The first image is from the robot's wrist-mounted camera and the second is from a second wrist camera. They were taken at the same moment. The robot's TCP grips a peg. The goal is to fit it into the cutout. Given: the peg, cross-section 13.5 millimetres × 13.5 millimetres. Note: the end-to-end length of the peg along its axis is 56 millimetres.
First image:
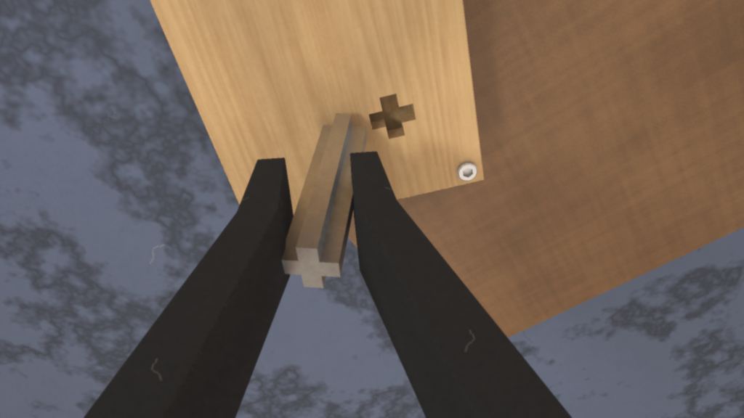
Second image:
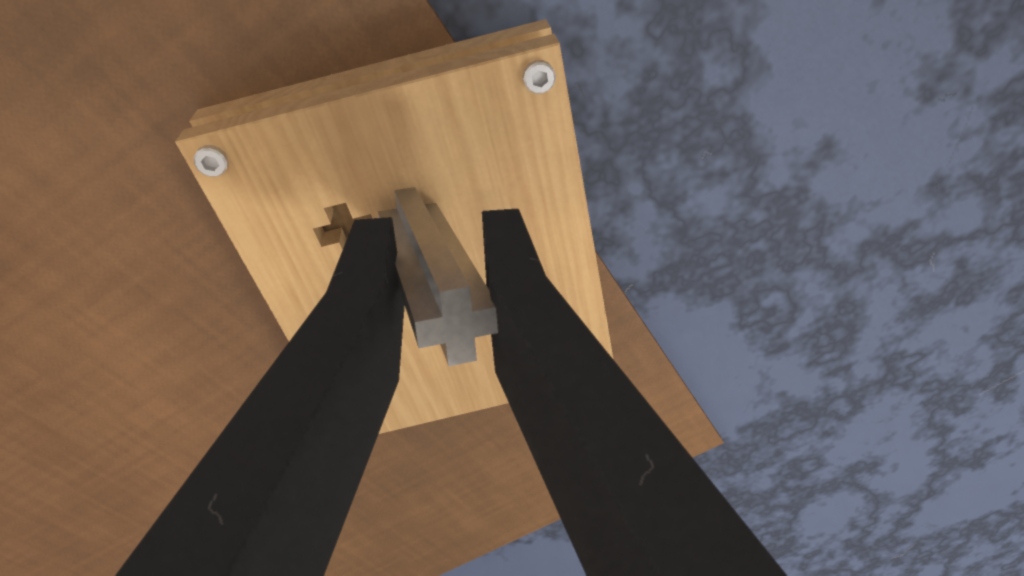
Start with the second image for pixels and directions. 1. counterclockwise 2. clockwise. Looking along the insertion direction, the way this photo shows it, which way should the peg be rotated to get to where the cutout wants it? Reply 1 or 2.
1
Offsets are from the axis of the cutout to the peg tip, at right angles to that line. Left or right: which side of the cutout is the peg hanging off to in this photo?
right
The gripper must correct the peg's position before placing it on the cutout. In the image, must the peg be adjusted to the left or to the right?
To the left
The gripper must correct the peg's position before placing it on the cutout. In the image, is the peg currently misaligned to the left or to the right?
To the right
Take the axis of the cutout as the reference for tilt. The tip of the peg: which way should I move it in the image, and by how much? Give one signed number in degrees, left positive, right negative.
-7°
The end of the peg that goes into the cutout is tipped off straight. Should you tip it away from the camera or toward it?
toward
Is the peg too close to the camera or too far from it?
Too close
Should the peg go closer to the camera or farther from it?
Farther
